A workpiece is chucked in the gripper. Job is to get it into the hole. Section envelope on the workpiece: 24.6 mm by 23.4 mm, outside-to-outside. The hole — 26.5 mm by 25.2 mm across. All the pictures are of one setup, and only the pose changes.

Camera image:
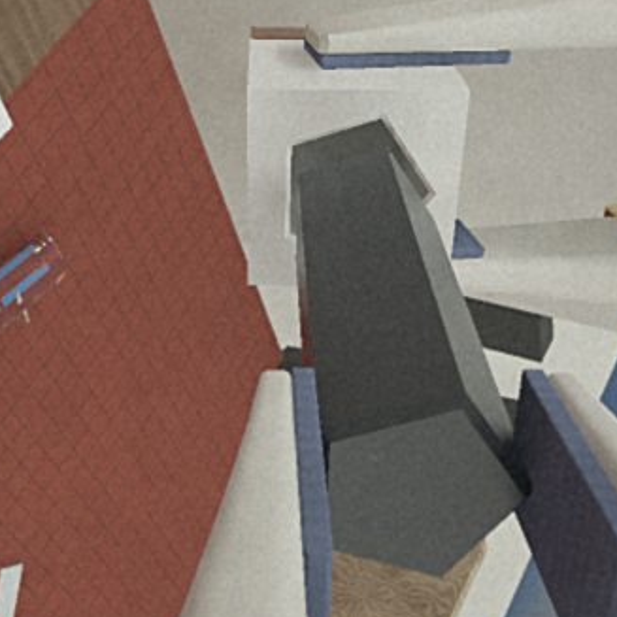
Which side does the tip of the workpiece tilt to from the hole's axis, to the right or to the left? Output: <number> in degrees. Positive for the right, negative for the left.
0

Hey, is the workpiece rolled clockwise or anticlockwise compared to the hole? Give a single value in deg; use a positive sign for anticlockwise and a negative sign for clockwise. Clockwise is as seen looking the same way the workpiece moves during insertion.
0

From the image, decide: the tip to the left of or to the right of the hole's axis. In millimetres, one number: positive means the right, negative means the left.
0.0

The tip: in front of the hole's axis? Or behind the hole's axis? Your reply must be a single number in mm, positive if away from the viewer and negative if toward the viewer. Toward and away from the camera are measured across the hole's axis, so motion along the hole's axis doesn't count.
0.0

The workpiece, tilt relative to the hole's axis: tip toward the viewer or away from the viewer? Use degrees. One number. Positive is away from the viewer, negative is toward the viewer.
0
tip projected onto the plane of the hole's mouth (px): (353, 193)

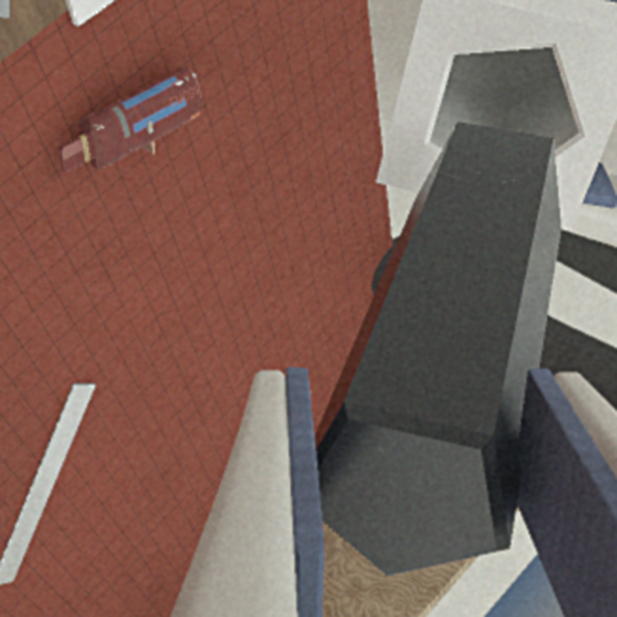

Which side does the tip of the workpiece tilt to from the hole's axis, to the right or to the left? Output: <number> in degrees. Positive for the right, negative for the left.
5

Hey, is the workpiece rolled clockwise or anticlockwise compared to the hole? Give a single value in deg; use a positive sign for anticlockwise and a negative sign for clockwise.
-12

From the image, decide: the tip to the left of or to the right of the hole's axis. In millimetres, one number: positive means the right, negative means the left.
-0.7

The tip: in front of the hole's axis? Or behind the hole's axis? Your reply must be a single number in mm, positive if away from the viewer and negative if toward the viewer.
3.8

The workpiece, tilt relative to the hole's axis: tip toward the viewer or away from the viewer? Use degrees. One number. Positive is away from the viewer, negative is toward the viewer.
2
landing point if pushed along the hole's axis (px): (497, 136)

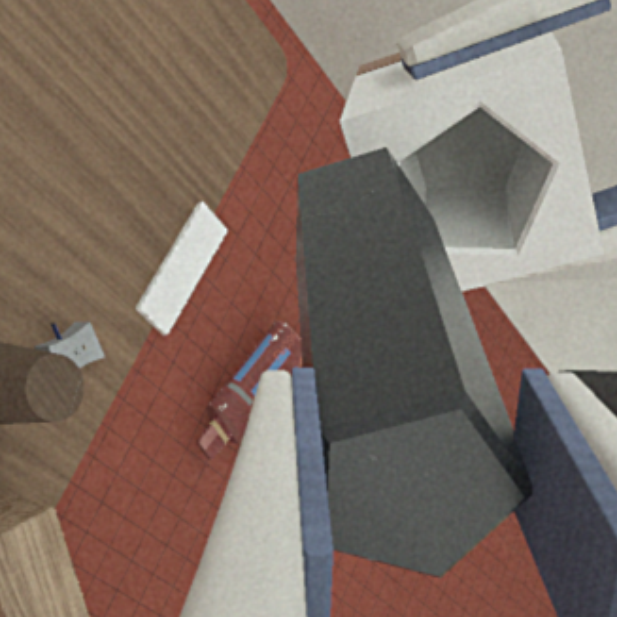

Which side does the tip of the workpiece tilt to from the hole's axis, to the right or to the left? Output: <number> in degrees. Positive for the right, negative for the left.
-8

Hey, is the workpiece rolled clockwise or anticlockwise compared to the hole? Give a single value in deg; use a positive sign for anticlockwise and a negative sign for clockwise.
-20

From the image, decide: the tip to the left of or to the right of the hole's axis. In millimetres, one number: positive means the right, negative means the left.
-19.6

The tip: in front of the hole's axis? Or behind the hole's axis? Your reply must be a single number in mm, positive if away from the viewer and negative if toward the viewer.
2.2

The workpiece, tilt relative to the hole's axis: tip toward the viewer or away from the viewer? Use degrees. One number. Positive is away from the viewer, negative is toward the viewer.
-3
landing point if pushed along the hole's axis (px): (361, 197)

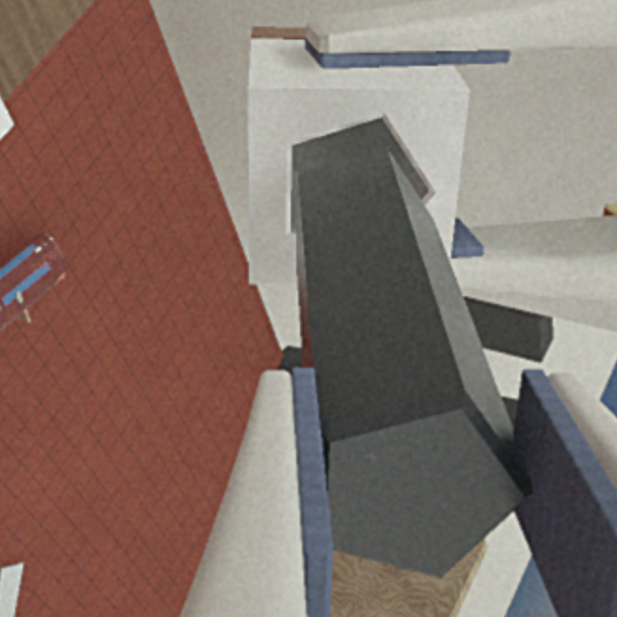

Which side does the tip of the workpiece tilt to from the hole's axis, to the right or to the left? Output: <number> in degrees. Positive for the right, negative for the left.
0

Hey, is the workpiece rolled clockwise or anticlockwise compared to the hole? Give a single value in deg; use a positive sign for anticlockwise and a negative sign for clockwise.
0

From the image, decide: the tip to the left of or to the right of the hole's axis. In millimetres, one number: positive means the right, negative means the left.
-0.1

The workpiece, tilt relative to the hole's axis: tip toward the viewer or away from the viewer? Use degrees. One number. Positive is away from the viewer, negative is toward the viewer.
0
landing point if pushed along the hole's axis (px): (352, 192)

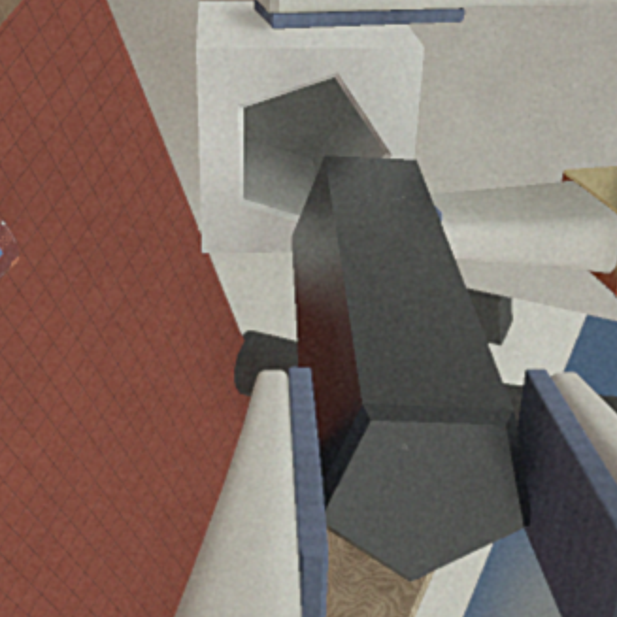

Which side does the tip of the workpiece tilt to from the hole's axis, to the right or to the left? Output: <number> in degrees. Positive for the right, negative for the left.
2

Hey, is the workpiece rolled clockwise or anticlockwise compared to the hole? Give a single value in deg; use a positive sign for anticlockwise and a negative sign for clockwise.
-20

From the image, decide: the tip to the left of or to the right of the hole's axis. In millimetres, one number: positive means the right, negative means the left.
6.5

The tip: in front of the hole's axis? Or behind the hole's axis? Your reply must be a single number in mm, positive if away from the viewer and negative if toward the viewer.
9.3

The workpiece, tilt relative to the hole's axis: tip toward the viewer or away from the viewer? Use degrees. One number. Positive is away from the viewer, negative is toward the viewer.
1
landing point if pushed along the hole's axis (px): (356, 192)

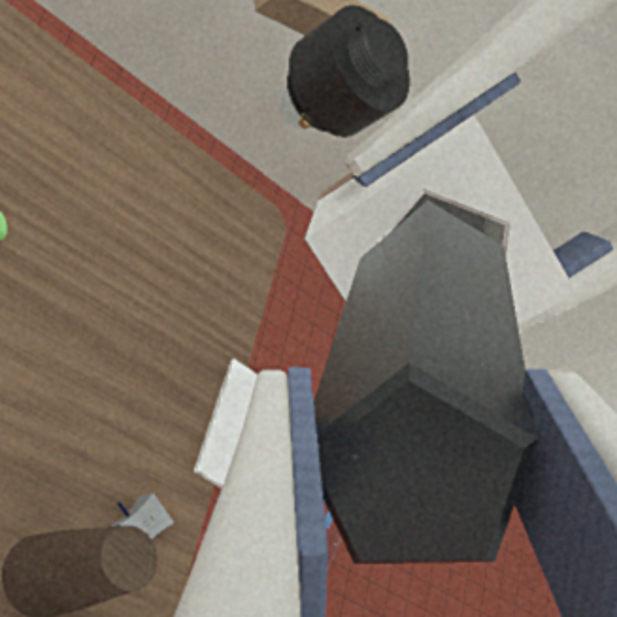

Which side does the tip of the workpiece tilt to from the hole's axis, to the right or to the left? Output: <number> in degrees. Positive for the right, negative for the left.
3

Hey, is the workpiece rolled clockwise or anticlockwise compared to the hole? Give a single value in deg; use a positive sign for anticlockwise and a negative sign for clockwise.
-9

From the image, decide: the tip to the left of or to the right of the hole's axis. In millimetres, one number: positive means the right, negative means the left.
-2.2

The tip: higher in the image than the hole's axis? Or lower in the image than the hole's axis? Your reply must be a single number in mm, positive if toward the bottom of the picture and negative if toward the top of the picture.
-2.7

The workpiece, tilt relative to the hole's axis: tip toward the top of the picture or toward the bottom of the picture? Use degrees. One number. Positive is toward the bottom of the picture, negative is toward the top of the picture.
-1
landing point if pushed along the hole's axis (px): (429, 250)
